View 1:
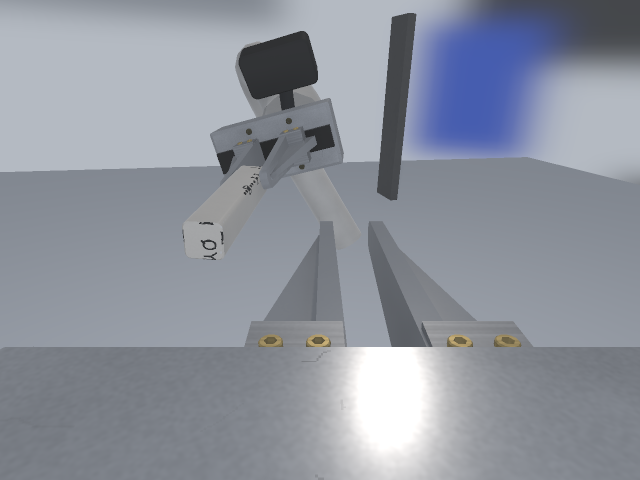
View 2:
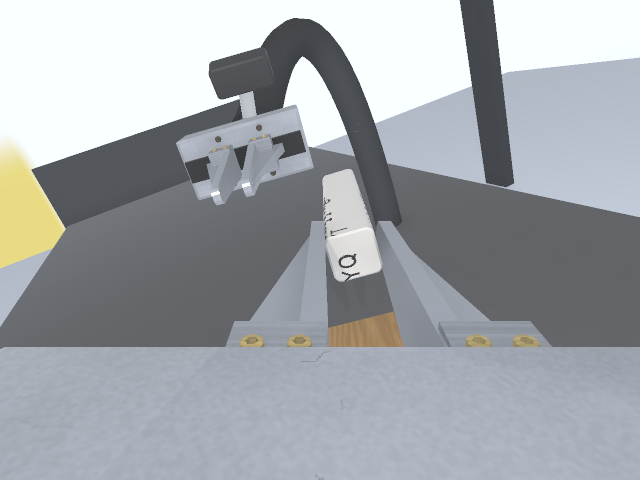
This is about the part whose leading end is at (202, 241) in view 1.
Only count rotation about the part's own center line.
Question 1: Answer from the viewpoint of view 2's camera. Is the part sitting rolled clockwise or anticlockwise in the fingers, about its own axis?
anticlockwise

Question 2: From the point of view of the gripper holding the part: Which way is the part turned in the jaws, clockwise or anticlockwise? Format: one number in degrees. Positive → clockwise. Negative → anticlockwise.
-17

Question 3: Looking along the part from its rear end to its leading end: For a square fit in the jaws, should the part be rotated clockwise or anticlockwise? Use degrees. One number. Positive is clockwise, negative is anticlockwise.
17

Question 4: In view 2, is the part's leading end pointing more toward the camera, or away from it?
away

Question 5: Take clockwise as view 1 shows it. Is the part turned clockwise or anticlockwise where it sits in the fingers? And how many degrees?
17 degrees clockwise
